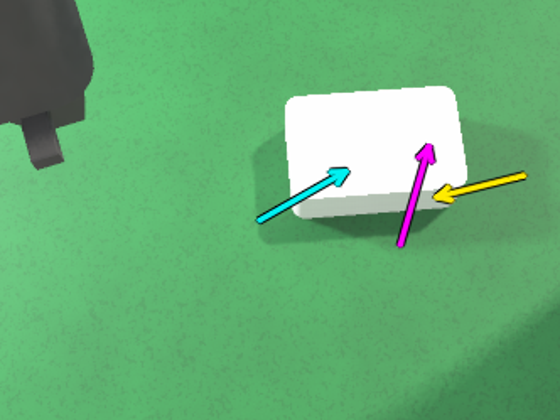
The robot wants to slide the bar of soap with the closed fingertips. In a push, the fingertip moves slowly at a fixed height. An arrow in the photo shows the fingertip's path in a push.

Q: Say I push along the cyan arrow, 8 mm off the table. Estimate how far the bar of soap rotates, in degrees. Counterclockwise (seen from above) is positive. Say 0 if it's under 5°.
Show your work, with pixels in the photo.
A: The push goes from [259, 220] to [345, 171].
In the photo, it goes mostly right.
The center of mass is at [372, 153]. Projected to the push's height, it's at [371, 157].
The push's line passes through the center of mass.
Pushing right, through the center of mass, slides it with almost no turn.
Answer: 0
